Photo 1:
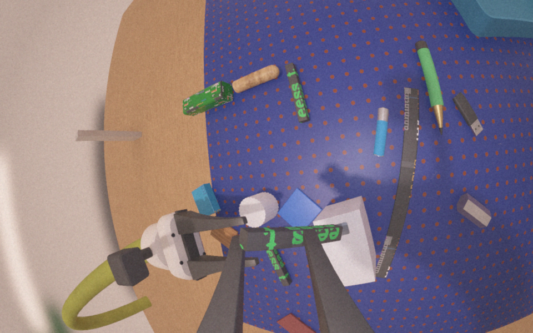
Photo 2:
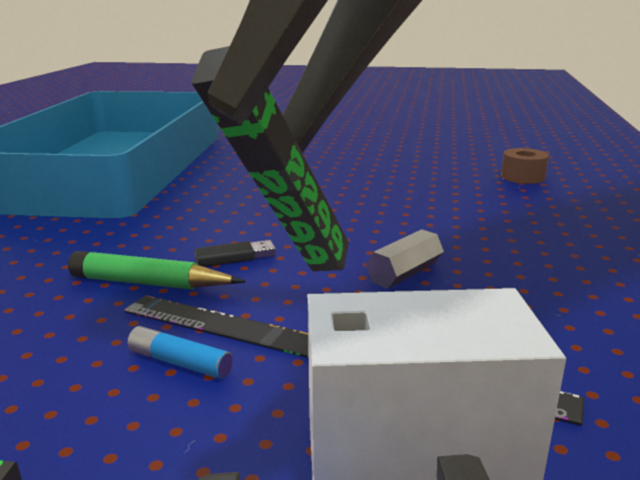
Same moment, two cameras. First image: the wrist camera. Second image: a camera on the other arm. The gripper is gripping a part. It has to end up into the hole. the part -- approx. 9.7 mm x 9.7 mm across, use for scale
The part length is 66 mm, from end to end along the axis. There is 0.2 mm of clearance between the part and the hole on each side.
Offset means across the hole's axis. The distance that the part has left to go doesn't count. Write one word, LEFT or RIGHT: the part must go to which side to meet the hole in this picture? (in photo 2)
RIGHT
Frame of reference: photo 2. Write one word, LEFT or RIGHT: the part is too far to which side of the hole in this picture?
LEFT
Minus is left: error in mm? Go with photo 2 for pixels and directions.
-5.9 mm
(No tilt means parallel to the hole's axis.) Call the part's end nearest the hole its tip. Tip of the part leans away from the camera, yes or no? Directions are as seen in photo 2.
Yes
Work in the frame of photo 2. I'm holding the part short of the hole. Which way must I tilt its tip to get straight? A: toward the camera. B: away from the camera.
A
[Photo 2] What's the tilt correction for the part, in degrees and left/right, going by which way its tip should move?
18.3° left
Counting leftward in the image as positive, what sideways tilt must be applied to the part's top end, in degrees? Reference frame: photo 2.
-18.3°
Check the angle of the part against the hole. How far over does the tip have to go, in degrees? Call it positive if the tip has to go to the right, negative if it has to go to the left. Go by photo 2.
-18.3°
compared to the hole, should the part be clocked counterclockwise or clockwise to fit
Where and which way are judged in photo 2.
counterclockwise
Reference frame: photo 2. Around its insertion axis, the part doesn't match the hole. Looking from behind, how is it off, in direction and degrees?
Clockwise by 18.6°
